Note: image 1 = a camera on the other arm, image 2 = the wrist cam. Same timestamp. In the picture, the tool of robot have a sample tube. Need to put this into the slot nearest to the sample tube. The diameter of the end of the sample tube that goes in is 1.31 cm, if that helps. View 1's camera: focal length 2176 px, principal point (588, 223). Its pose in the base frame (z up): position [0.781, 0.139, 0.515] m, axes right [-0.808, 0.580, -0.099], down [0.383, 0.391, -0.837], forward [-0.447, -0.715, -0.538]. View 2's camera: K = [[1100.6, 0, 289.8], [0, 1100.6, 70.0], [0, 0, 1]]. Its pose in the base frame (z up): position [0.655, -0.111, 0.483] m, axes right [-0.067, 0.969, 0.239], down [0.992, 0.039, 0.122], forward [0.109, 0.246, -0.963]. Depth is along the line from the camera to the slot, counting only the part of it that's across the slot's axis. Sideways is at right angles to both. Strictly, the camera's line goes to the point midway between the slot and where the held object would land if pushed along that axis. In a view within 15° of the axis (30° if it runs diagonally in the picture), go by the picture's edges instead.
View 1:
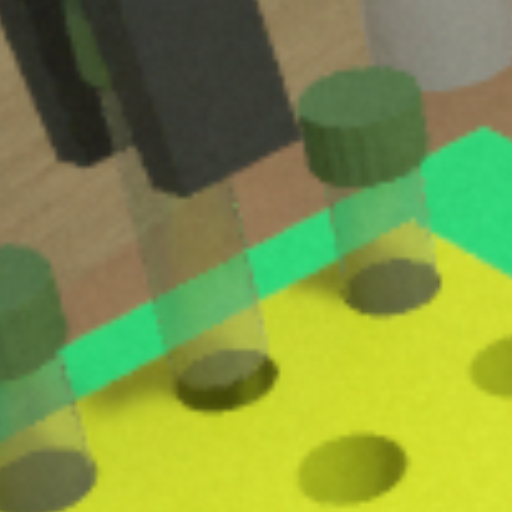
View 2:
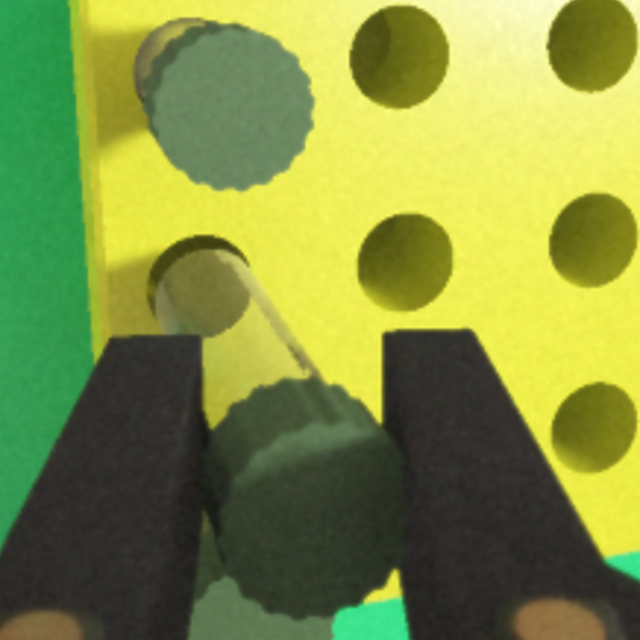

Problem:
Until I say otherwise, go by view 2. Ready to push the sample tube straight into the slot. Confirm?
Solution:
Yes. It's lined up and straight, so guide it straight in.
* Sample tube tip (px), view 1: (220, 362)
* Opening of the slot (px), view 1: (226, 380)
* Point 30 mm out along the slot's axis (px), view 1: (180, 188)
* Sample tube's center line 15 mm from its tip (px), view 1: (197, 267)
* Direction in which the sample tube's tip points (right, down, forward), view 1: [0.10, 0.84, 0.54]
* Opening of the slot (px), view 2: (200, 287)
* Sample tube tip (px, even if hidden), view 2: (206, 297)
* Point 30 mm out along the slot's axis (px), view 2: (247, 378)
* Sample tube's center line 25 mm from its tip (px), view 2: (245, 374)
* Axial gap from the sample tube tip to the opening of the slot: 3.2 mm
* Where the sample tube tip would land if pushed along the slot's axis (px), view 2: (202, 289)
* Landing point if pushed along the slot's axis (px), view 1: (224, 381)
